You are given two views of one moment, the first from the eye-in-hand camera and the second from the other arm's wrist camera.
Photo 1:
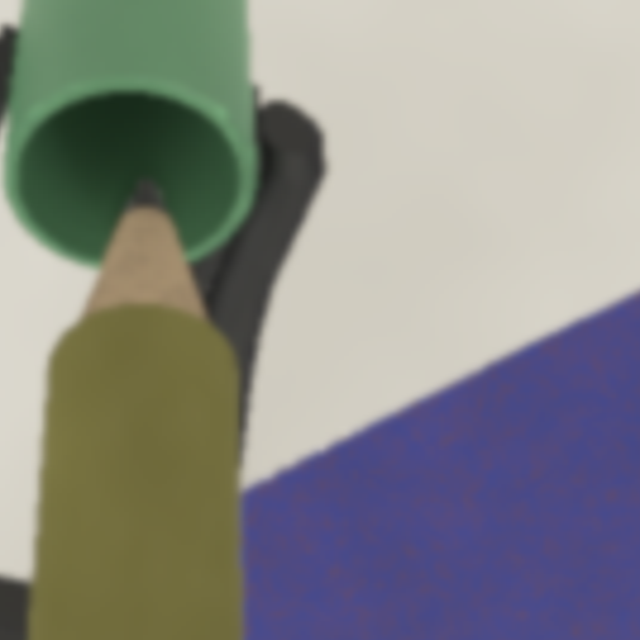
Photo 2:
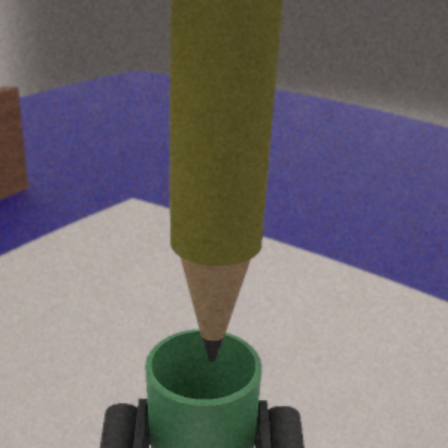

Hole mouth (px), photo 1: (128, 180)
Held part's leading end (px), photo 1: (146, 185)
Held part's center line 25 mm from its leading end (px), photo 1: (142, 354)
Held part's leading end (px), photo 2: (212, 359)
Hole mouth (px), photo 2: (203, 363)
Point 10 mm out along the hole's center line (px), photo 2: (204, 324)
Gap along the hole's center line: 0.7 mm
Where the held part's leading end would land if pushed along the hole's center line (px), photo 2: (212, 362)
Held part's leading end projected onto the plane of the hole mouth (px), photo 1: (146, 181)

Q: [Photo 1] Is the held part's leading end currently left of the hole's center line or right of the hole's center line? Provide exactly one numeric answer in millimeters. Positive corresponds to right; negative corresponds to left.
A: +1.8
